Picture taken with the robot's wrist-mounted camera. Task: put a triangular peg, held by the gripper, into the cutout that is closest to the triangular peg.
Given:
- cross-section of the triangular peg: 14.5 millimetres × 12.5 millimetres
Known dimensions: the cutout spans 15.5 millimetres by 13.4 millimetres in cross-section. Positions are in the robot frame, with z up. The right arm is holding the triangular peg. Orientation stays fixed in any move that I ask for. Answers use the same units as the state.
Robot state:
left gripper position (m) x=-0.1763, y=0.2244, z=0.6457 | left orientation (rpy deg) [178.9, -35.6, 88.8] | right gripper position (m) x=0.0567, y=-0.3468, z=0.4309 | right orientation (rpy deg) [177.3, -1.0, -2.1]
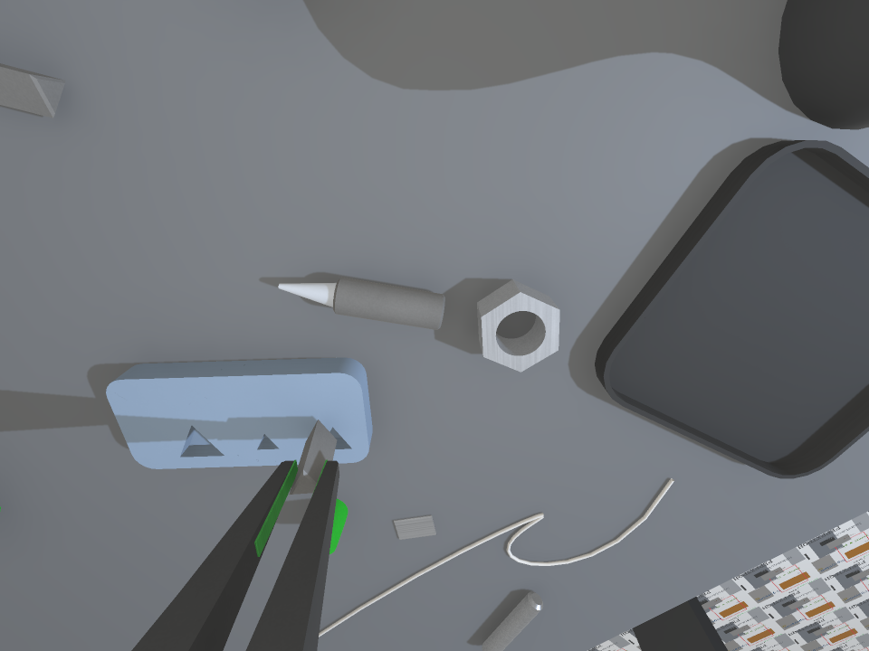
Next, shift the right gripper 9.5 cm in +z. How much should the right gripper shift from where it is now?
x=0.0000, y=0.0000, z=0.0950
